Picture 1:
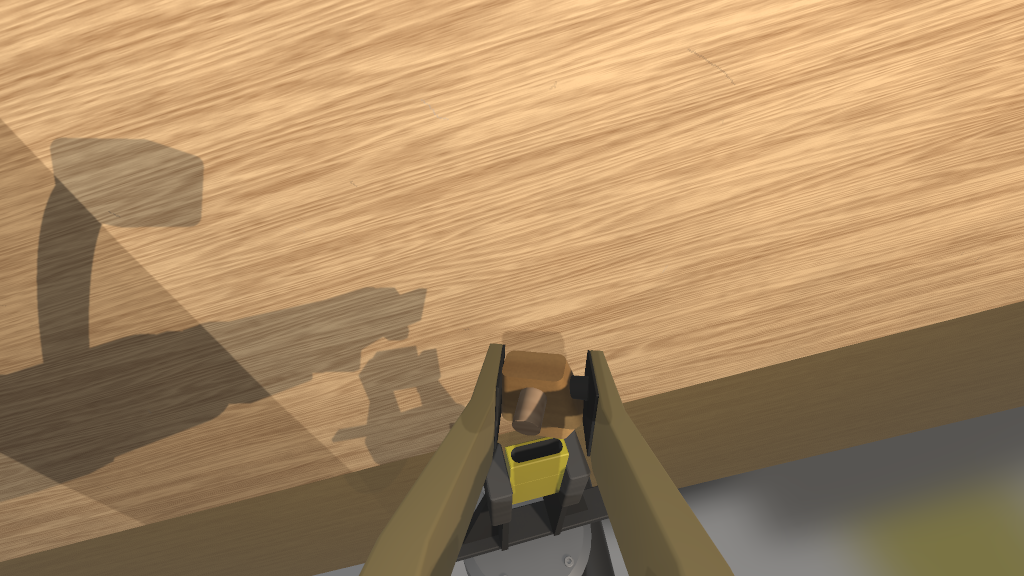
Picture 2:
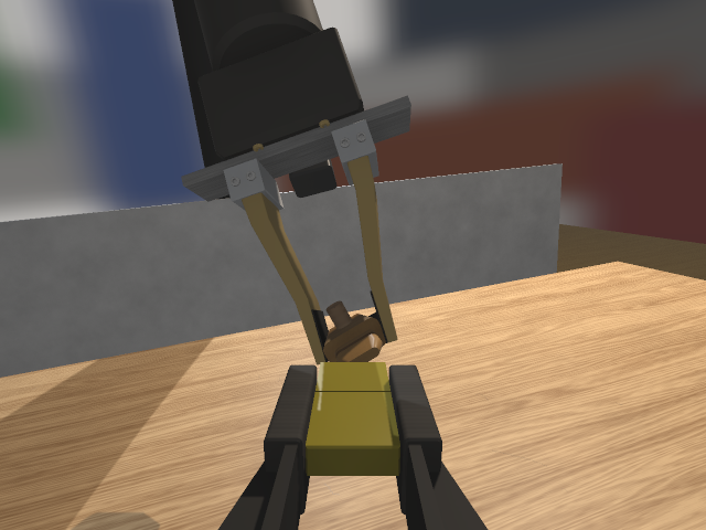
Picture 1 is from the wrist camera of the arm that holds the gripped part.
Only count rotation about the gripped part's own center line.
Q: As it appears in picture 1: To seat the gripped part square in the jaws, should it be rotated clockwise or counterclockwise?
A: counterclockwise
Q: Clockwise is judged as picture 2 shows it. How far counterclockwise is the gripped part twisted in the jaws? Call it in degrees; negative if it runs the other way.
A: 10
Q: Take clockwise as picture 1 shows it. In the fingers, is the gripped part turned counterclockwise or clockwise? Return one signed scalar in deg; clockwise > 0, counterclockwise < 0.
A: 10
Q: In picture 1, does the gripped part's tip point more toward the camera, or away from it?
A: away
